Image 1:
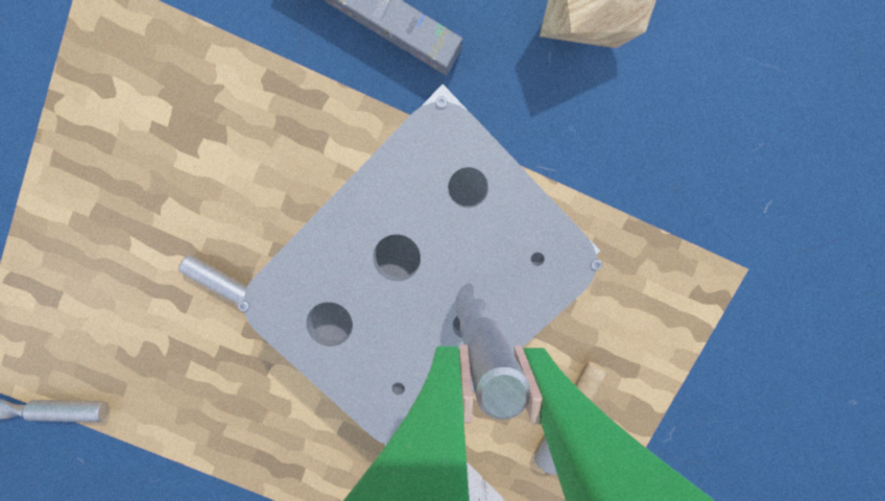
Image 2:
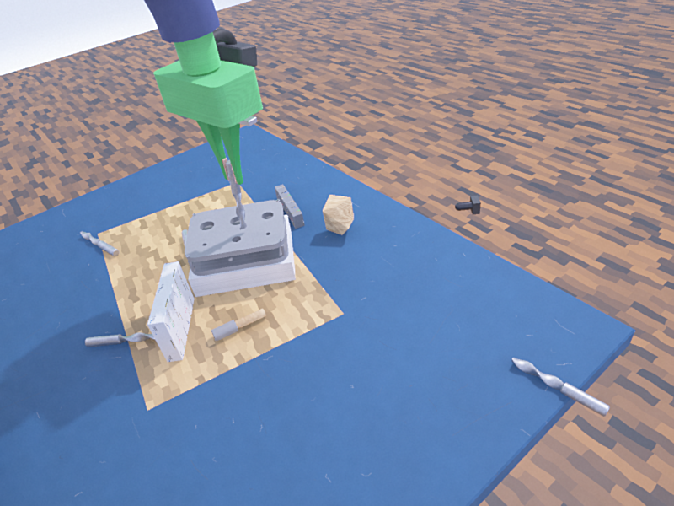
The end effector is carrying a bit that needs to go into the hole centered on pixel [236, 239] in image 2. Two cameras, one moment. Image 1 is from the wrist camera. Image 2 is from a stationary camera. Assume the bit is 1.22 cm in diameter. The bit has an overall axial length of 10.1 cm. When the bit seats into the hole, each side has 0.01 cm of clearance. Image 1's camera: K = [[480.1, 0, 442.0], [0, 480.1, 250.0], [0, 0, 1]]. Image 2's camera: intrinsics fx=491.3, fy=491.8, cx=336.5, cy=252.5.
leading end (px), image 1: (467, 296)
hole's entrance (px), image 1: (466, 325)
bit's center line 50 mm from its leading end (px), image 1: (479, 330)
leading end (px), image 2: (243, 227)
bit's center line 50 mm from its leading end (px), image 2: (237, 196)
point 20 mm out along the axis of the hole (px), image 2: (232, 227)
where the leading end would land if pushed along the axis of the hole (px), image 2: (244, 232)
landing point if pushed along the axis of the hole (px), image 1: (466, 291)

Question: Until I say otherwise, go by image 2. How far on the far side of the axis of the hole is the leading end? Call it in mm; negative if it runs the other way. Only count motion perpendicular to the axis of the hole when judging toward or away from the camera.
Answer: +9.1

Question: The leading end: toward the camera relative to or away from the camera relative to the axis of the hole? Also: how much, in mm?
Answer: away, 9.1 mm

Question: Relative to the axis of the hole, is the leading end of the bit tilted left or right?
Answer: left
